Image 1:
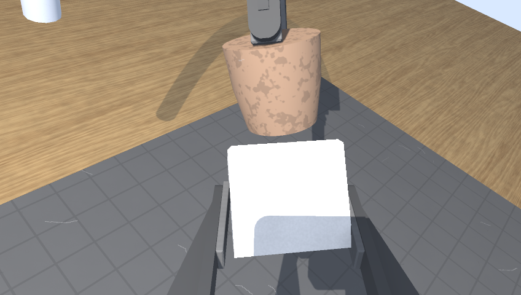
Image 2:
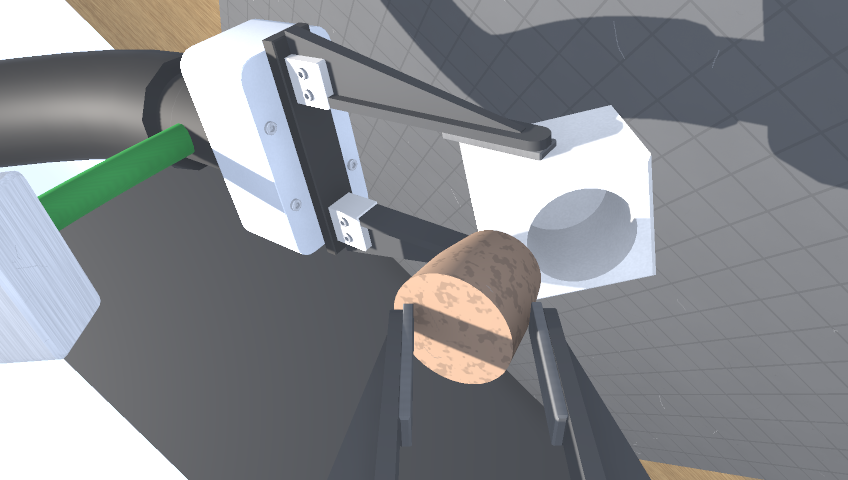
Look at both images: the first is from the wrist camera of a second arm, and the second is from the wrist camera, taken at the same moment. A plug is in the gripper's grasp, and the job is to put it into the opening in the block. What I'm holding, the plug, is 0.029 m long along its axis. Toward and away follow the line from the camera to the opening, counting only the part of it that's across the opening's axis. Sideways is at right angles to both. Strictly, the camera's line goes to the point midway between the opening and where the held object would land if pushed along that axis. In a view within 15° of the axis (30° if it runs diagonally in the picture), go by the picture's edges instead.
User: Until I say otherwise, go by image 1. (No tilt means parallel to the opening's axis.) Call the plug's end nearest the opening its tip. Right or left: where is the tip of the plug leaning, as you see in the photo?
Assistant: right
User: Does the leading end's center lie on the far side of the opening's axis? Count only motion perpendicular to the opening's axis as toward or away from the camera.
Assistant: No
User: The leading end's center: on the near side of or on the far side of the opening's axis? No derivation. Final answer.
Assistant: Near side
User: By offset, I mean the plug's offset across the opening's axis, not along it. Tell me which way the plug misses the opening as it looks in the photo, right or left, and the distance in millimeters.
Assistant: Right, 3.0 millimeters
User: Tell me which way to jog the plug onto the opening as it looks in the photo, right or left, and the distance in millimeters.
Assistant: Left, 3.0 millimeters
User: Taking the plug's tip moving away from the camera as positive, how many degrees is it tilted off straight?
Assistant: 31°
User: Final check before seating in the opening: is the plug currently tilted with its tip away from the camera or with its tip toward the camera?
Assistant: It is tilted with its tip 31° away from the camera.
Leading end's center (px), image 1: [281, 121]
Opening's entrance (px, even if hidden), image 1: [276, 149]
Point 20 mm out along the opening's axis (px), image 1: [272, 102]
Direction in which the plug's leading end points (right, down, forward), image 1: [0.15, 0.89, 0.42]
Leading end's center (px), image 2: [497, 270]
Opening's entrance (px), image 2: [581, 237]
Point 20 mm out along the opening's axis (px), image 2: [601, 279]
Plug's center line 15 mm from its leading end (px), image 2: [474, 299]
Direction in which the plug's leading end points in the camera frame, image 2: [0.48, -0.47, 0.74]
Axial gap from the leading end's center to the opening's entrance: 7.6 mm
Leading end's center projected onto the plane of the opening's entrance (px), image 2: [494, 254]
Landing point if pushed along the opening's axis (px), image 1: [283, 143]
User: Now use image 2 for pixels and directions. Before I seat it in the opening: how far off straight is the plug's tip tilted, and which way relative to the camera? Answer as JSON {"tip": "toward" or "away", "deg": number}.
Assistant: {"tip": "away", "deg": 13}
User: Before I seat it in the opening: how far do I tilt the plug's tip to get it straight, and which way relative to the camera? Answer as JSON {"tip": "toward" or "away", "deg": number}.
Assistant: {"tip": "toward", "deg": 13}
